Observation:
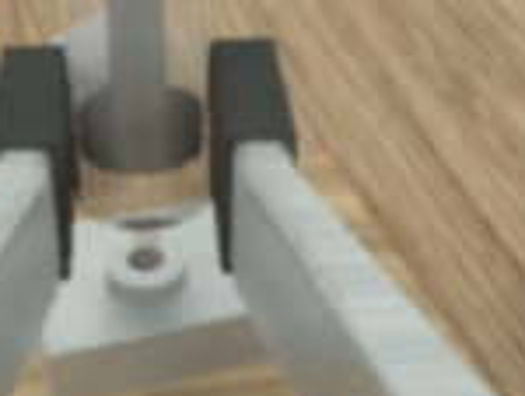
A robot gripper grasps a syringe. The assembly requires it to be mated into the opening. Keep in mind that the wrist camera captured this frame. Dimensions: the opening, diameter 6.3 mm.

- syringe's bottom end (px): (148, 261)
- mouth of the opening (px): (145, 259)
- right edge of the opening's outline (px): (163, 258)
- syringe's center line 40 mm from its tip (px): (135, 29)
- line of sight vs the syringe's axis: 55.8°
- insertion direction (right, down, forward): [0.01, 0.86, 0.51]
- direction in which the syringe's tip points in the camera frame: [0.03, 0.91, 0.42]
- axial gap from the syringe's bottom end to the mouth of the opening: 6.5 mm
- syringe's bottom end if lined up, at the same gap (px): (144, 228)
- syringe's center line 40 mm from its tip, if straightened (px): (139, 41)
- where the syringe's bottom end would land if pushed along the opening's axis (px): (149, 292)
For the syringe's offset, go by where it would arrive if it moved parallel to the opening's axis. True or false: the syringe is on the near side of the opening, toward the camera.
True
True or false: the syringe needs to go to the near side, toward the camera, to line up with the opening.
False
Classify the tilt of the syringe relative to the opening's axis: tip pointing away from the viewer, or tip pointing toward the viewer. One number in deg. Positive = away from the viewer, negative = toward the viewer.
-5.7
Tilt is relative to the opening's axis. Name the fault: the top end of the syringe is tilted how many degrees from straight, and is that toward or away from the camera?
5.7 degrees away from the camera
